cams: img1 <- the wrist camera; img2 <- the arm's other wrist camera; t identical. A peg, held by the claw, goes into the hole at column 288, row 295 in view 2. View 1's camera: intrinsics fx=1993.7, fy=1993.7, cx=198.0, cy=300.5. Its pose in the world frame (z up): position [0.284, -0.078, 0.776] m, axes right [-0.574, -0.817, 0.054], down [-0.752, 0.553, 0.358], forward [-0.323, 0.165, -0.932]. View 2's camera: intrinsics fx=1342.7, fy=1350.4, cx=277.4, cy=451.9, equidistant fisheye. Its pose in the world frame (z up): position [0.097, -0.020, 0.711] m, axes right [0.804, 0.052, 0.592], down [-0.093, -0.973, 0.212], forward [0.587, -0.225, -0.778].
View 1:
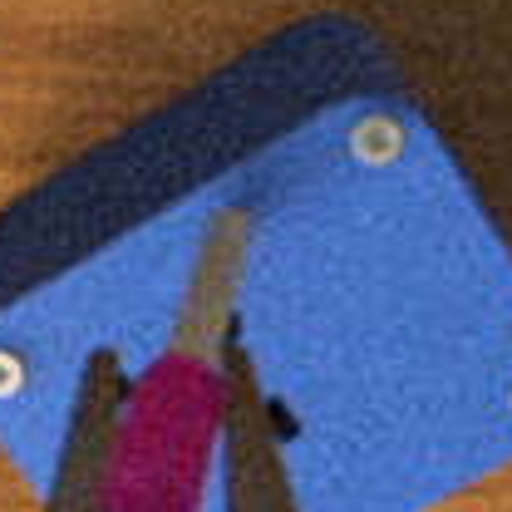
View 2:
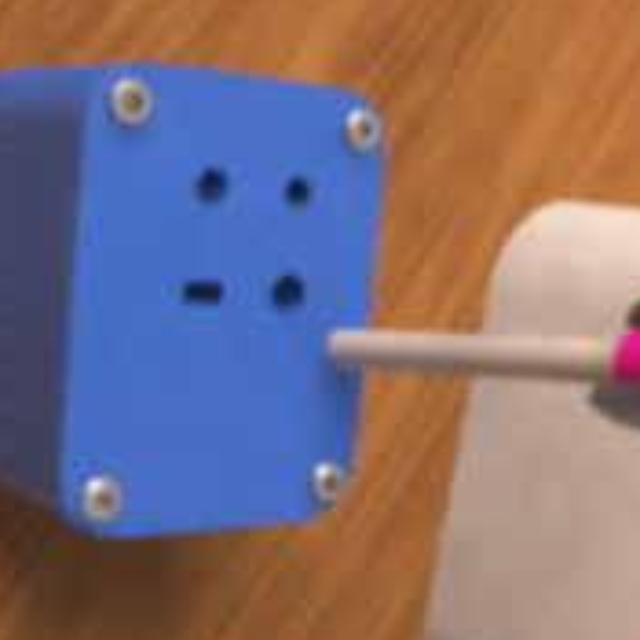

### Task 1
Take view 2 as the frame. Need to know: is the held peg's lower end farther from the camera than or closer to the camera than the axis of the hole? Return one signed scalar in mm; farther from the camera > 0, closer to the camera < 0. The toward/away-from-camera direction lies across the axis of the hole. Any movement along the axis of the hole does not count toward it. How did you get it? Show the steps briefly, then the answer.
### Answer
View 2: tip at (338, 349), hole at (288, 295)
View 1: tip at (227, 228), hole at (217, 326)
Let g be the gap along the axis, d the offset away from view 2's camera, and s the offset downward in view 2
s ≈ 5.7 mm
In view 2 it looks 8.5 mm out along the axis: 0.61 g + 0.79 d - 0.02 s = 8.5
In view 1 it looks -10.6 mm out along the axis: 0.38 g - 0.9 d - 0.23 s = -10.6
Solving: g = 0.5 mm, d = 10.5 mm
Answer: 10.5
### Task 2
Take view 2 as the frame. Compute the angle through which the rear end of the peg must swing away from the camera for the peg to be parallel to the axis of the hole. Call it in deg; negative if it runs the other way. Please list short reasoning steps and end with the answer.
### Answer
Tip at (338, 349)
30 mm back along its center line: (506, 357)
If it were straight, that would be at (488, 386)
The difference has a component of 13.3 px farther from the camera
At about 5.4 px/mm, that's 13.3 / 5.4 = 2.5 mm
Its rear end leans asin(2.5 / 30) = 5° that way, so its tip points closer to the camera
Answer: -5
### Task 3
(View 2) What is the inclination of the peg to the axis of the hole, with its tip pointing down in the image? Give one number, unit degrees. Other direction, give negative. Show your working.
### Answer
Tip at (338, 349)
30 mm back along its center line: (506, 357)
If it were straight, that would be at (488, 386)
The difference has a component of 32.3 px up in the image
At about 7.98 px/mm, that's 32.3 / 7.98 = 4.0 mm
Its rear end leans asin(4.0 / 30) = 8° that way, so its tip points down in the image
Answer: 8
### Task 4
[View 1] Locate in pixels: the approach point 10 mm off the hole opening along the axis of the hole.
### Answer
(222, 360)
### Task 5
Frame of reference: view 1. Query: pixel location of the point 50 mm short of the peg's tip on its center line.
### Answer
(177, 400)
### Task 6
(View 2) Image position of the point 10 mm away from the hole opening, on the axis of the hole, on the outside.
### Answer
(333, 304)
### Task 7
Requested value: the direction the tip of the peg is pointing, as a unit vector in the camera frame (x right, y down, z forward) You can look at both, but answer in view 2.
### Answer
[-0.68, -0.09, 0.73]
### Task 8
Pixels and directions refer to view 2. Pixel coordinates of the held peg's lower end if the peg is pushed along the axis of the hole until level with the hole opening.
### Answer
(336, 348)
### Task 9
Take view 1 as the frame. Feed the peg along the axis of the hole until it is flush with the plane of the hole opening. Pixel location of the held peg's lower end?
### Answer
(227, 227)
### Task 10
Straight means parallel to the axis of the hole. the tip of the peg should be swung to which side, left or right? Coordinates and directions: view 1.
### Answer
left
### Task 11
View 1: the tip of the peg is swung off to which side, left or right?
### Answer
right
